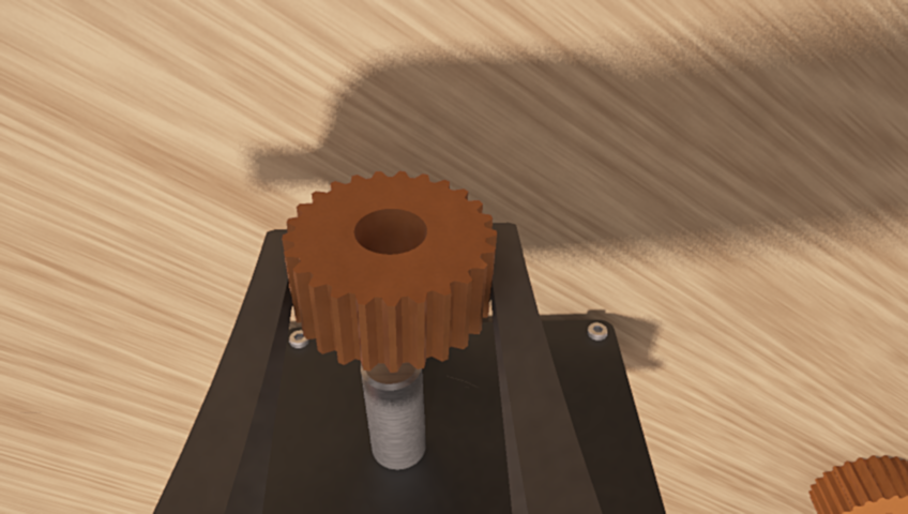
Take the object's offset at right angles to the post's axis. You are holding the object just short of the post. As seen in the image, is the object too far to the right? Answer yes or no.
Yes
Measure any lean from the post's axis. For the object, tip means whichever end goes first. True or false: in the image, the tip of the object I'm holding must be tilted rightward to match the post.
True
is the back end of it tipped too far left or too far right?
right
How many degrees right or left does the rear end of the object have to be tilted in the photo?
2° left.
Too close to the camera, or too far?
Too far.
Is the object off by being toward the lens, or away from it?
Away from the lens, 1 mm.
